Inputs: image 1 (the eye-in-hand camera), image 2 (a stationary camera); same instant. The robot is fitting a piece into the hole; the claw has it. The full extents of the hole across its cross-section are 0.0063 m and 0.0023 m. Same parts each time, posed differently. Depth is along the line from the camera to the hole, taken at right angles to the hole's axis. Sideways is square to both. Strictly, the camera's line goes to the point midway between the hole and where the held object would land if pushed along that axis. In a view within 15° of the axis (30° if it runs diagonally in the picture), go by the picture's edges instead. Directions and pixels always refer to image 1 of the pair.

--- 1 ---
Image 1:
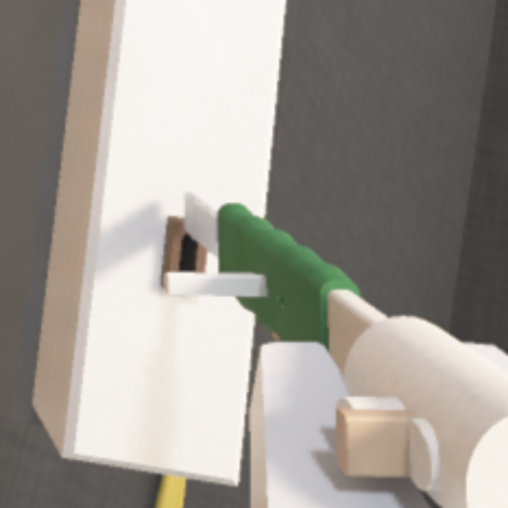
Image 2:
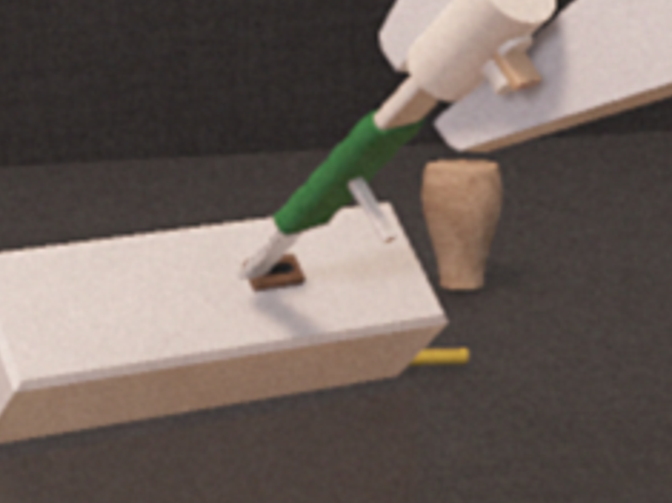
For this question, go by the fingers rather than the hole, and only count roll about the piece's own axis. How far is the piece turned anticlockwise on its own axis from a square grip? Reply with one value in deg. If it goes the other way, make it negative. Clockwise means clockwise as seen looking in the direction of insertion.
0
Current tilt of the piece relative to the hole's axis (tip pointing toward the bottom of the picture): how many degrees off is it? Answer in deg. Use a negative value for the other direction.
-2
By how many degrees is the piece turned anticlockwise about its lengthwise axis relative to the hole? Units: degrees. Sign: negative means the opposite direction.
+9
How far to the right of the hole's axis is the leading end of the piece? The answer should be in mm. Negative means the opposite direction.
-0.1
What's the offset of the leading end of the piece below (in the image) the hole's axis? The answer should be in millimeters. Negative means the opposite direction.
-6.2
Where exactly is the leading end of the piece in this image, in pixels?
[189, 211]
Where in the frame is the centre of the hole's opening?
[188, 257]
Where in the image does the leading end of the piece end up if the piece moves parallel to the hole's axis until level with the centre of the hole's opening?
[185, 209]

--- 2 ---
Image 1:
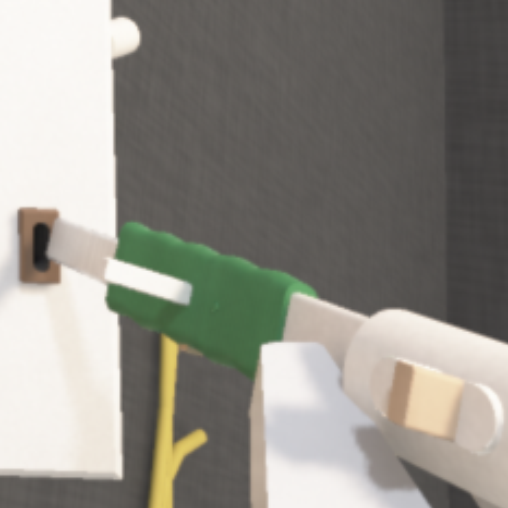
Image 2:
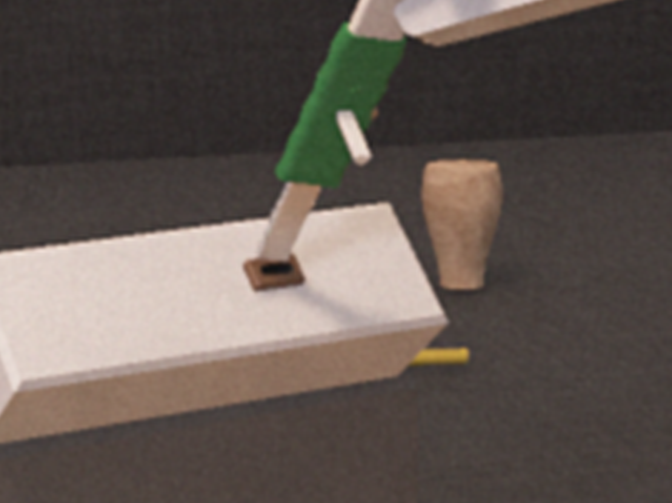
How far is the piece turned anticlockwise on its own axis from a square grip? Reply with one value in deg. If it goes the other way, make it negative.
-18
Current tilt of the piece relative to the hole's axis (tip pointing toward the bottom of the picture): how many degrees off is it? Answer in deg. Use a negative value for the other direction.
-3
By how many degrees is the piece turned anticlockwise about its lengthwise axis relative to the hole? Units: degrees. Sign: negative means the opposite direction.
-16
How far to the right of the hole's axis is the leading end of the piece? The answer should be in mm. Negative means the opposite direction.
+1.5
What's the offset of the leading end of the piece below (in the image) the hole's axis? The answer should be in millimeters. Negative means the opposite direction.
-1.3
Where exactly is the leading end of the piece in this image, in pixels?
[55, 238]
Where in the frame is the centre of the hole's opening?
[41, 247]
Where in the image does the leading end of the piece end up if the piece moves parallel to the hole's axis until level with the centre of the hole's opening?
[52, 236]

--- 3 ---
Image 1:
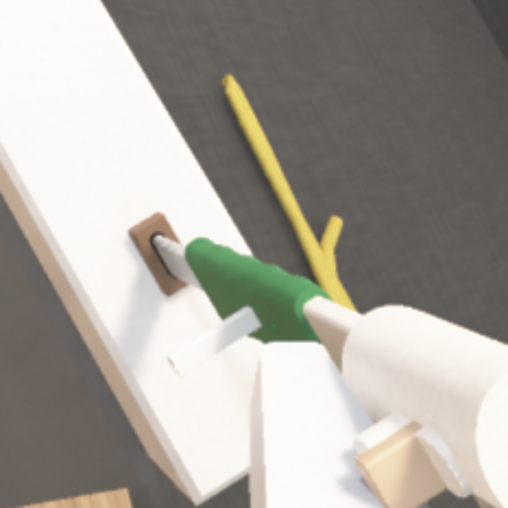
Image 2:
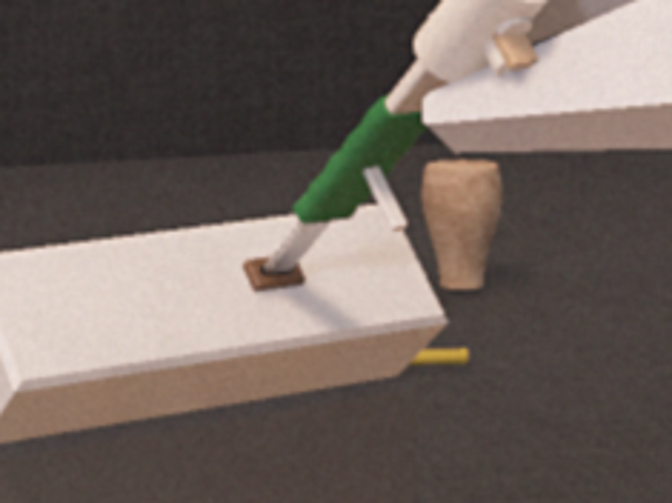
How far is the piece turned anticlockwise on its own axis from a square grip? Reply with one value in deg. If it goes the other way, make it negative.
+29
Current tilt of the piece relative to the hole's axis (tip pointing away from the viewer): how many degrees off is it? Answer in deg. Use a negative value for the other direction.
0
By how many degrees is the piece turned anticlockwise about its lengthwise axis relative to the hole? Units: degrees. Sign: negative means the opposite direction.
0
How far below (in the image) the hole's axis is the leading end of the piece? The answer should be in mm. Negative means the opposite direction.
0.0
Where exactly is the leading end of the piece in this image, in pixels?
[167, 255]
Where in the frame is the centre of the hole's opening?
[166, 255]
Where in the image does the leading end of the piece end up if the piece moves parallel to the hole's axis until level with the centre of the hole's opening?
[166, 255]

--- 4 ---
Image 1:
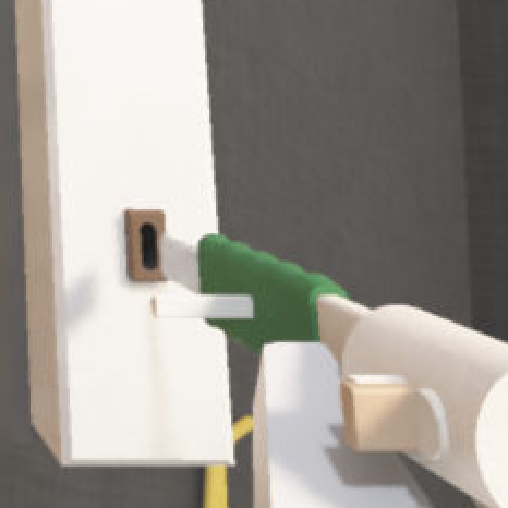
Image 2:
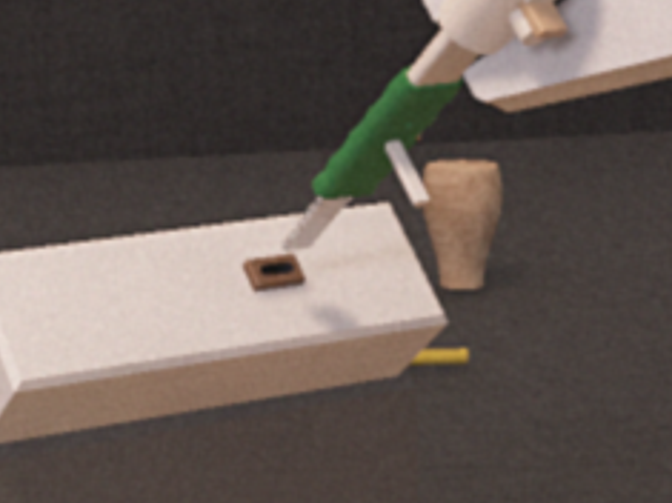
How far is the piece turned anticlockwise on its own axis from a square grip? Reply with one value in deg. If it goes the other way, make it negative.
0
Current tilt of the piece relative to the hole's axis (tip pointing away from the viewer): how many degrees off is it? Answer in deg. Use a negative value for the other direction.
0
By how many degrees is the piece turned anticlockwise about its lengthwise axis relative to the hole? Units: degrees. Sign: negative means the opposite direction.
0
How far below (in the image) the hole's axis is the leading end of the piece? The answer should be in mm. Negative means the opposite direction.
0.0
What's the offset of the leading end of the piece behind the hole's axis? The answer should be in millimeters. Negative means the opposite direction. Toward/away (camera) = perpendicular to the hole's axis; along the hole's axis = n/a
0.0
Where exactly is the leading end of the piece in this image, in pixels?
[166, 255]
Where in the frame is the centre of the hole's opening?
[149, 246]
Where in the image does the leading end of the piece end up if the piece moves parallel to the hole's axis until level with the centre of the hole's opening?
[149, 246]

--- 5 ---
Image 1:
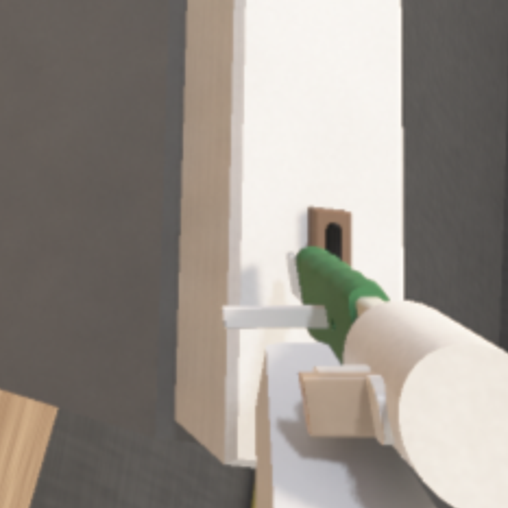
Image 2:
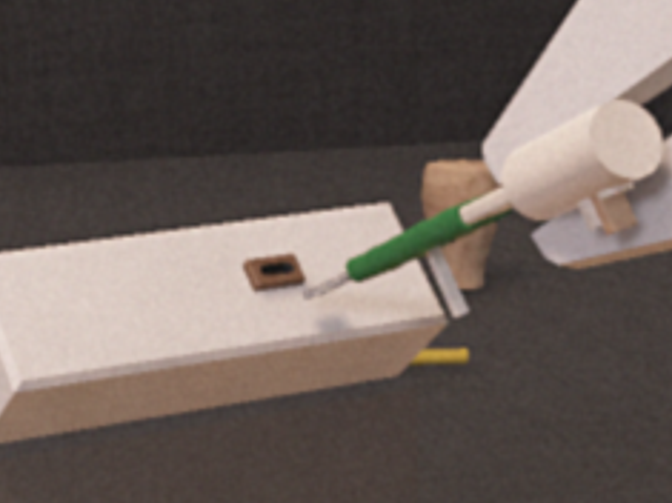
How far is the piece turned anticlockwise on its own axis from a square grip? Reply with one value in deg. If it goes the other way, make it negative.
+4
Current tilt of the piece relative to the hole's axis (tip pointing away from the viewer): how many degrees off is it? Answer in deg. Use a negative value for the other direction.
+15
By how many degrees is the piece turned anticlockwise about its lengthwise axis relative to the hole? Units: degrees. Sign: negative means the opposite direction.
+10
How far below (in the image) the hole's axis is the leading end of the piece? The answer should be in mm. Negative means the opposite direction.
+5.0
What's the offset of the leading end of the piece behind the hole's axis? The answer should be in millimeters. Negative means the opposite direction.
-5.0
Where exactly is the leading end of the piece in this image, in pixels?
[294, 273]
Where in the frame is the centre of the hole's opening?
[333, 247]
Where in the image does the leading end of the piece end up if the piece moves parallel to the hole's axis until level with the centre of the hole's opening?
[287, 270]
